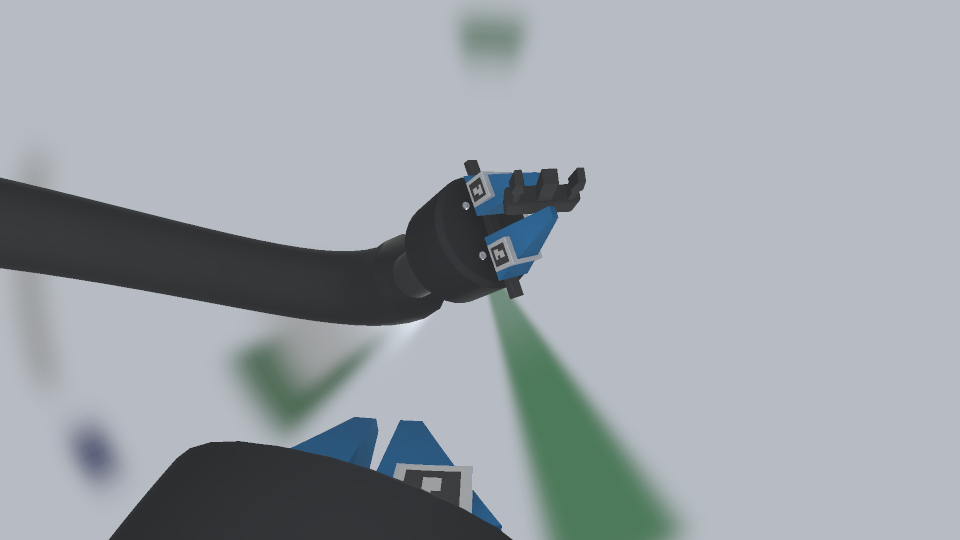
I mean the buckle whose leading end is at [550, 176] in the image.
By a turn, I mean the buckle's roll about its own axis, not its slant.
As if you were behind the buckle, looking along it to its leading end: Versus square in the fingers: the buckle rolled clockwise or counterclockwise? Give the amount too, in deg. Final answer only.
Counterclockwise, 14°

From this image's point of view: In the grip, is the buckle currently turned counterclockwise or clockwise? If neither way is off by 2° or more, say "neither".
Clockwise
